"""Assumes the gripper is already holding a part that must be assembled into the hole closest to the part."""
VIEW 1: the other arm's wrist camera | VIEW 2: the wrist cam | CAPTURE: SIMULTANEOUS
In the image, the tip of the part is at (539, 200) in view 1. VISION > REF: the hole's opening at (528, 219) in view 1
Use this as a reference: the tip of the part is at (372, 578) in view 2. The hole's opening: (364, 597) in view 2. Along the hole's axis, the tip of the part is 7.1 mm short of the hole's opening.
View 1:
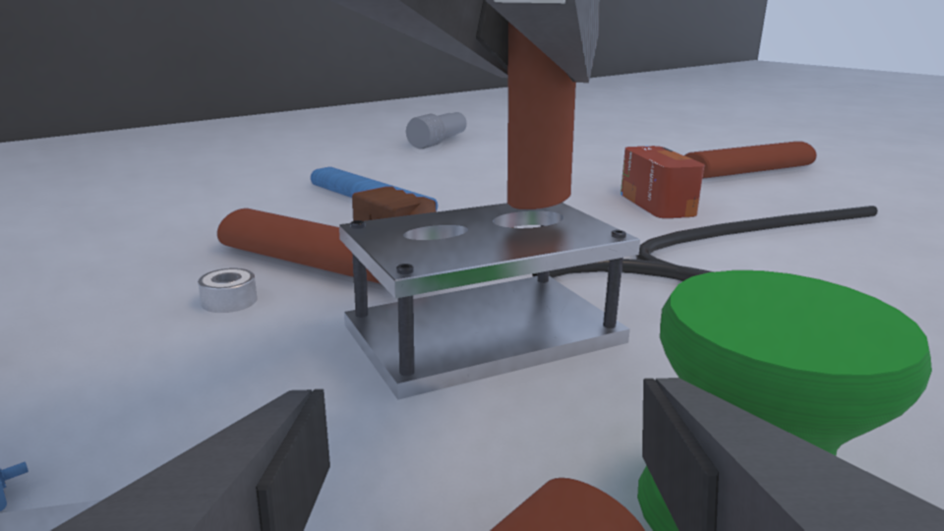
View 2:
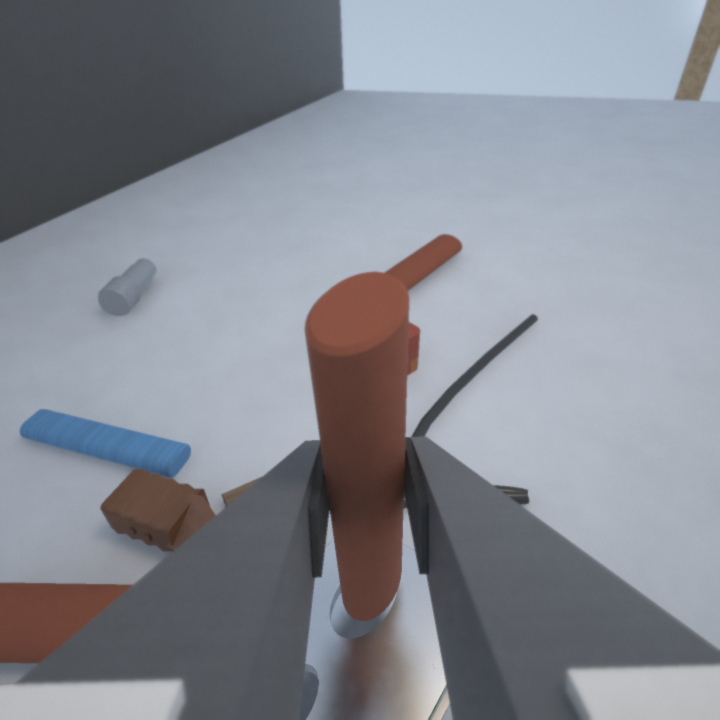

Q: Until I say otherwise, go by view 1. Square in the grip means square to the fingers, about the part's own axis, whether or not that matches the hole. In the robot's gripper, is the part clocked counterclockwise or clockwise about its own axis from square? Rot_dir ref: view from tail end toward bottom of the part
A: clockwise

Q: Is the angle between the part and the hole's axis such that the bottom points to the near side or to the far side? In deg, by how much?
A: 1° to the far side

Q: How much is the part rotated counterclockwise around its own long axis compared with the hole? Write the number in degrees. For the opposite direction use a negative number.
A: 16

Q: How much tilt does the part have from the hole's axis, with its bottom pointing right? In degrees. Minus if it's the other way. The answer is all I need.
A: 2

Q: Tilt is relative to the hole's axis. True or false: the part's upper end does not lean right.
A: true

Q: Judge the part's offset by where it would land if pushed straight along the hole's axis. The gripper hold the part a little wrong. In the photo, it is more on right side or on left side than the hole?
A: Right side

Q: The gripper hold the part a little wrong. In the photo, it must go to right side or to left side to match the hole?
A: Left side

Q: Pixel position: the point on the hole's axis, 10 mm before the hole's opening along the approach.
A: (530, 194)

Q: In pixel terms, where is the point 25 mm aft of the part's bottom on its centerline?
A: (541, 135)

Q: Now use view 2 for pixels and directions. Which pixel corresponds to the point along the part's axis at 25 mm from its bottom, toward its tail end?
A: (370, 539)

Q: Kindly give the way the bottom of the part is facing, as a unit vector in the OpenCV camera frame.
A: [0.04, 0.78, 0.63]

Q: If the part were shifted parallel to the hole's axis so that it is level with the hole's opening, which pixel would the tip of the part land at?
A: (372, 588)

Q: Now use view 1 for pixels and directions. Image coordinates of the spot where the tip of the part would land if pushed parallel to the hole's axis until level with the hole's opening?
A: (538, 218)

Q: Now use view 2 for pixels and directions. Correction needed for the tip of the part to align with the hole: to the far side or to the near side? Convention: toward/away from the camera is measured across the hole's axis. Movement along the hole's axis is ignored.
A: near side

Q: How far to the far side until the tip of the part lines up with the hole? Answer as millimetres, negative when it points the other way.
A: -3
